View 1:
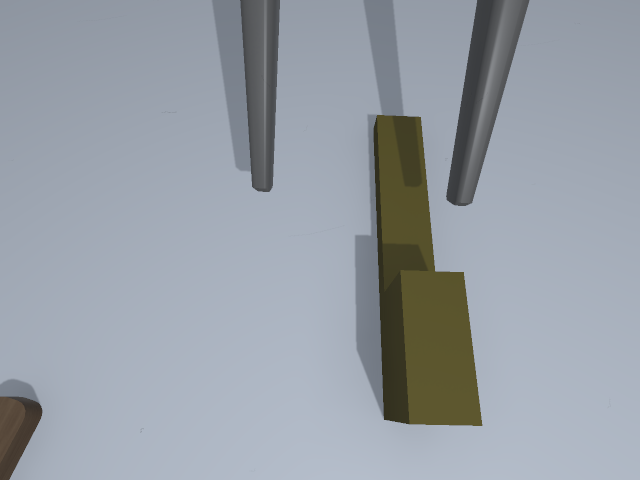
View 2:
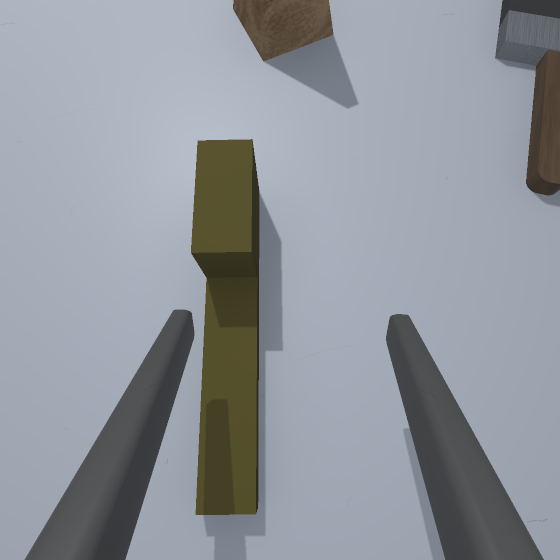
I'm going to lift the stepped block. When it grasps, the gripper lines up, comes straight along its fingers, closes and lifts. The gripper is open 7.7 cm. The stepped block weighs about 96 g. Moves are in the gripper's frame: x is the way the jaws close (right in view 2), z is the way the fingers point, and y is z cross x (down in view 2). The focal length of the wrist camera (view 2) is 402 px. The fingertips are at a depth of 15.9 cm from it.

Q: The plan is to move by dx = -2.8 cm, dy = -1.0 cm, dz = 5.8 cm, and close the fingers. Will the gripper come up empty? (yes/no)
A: no
